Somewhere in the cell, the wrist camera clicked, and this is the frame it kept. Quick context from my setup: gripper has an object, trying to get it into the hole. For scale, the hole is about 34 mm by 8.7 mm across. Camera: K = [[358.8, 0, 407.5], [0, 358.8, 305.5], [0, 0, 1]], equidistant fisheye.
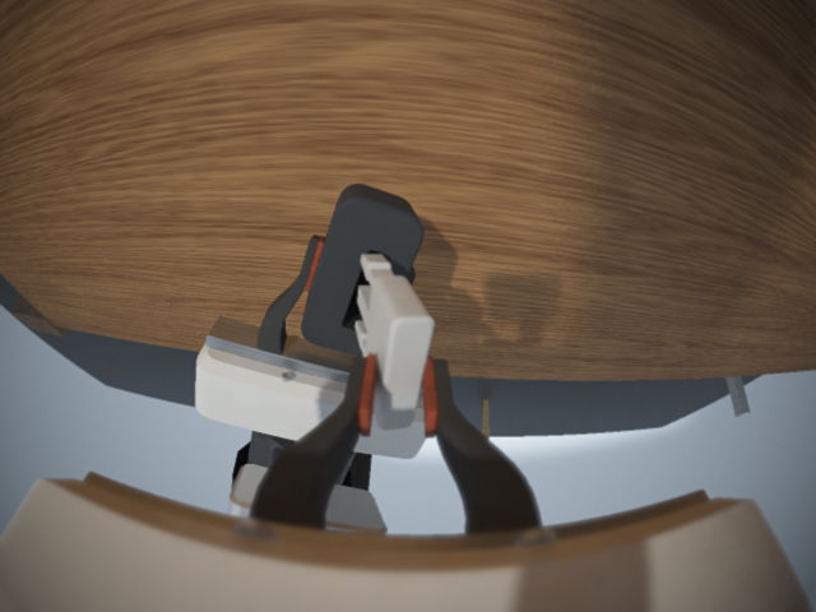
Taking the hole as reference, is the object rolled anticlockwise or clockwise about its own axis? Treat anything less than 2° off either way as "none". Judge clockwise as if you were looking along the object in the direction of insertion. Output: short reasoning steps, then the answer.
Across its leading end, its midline runs from [358, 293] to [378, 293]
Matched to the hole, that would run from [358, 291] to [378, 295]
So it's rolled about 14° anticlockwise
Answer: anticlockwise
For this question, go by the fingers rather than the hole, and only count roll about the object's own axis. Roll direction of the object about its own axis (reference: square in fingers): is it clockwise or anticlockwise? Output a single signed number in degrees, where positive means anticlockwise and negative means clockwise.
-6
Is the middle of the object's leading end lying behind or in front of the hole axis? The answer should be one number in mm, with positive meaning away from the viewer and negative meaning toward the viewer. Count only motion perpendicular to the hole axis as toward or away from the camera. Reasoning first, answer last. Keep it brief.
Leading end at [368, 293], hole at [364, 293]
Gap along the axis ≈ 5.9 mm
Pushed straight in, it lands at [367, 285]
Its miss has a component of 7.0 px toward the viewer
Scale that way ≈ 2.4 px/mm
Offset = 7.0 / 2.4 = 2.9 mm
Answer: -2.9
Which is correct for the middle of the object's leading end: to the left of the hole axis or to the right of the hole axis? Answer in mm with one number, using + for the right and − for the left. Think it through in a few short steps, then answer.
Leading end at [368, 293], hole at [364, 293]
Gap along the axis ≈ 5.9 mm
Pushed straight in, it lands at [367, 285]
Its miss has a component of 3.4 px to the right
Scale that way ≈ 2.69 px/mm
Offset = 3.4 / 2.69 = 1.3 mm
Answer: 1.3
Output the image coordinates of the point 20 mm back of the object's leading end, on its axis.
[380, 323]
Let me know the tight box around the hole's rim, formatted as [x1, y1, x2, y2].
[340, 248, 391, 332]
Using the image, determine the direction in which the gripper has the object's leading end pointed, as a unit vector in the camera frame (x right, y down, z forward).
[-0.28, -0.49, 0.83]
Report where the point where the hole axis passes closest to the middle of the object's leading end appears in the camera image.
[365, 300]
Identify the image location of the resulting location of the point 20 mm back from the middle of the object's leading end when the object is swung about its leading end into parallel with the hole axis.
[370, 323]
